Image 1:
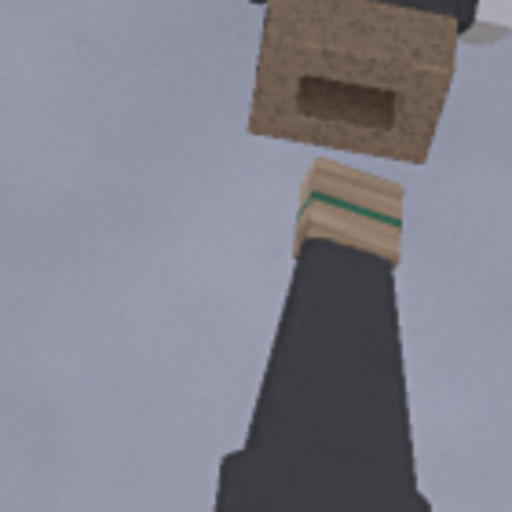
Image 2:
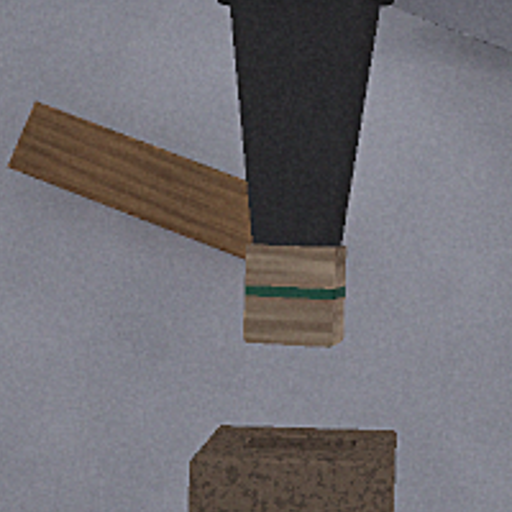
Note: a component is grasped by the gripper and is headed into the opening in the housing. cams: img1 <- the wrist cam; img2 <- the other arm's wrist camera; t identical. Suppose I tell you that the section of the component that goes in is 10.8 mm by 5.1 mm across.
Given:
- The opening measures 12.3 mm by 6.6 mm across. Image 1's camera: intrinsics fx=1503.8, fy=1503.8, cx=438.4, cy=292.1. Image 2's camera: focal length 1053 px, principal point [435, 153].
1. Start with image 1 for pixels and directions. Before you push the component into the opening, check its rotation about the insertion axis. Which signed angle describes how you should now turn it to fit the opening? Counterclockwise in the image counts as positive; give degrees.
+13.0°
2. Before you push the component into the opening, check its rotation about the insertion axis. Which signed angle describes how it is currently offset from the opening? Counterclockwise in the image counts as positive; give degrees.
-13.0°
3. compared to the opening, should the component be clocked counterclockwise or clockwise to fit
counterclockwise
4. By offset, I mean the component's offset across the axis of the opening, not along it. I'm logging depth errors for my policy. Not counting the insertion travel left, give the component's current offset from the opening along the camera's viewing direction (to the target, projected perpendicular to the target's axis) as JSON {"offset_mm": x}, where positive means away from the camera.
{"offset_mm": 1.3}
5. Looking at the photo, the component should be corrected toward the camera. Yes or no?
Yes
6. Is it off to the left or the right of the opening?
right
